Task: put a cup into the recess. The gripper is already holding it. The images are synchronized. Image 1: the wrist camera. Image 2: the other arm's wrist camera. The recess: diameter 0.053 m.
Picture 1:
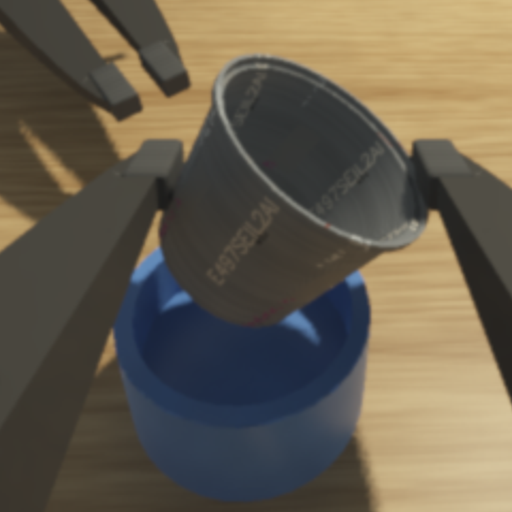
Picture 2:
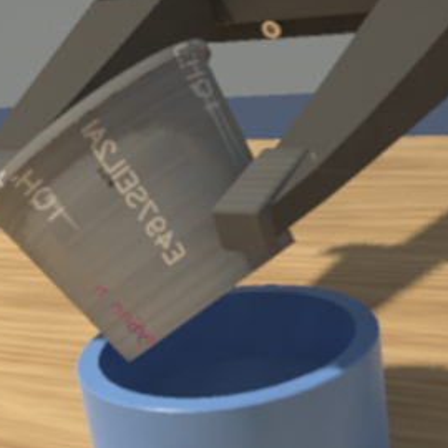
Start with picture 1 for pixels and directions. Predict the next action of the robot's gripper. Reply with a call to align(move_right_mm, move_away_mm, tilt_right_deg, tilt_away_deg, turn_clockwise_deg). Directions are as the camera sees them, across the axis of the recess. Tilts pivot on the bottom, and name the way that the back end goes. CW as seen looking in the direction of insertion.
align(1.5, -6.5, -33, 5, 0)

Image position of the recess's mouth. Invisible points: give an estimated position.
[243, 303]

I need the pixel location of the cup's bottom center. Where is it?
[233, 252]

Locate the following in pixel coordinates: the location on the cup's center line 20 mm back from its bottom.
[277, 200]

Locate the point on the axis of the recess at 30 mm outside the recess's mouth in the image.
[237, 211]

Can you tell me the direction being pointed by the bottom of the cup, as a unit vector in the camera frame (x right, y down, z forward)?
[-0.55, 0.69, 0.47]

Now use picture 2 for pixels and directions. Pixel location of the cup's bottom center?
[211, 302]

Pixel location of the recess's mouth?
[225, 340]

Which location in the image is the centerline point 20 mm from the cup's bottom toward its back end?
[151, 217]

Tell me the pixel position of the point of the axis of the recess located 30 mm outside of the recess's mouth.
[204, 197]

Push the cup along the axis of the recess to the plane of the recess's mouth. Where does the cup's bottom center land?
[219, 353]

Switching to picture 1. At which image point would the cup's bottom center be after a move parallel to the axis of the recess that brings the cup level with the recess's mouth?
[236, 283]

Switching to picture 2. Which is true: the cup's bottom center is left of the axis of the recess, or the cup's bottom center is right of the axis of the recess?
left

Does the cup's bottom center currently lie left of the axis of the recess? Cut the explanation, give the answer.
yes

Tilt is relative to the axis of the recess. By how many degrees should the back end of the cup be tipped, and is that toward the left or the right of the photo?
27°, toward the right.
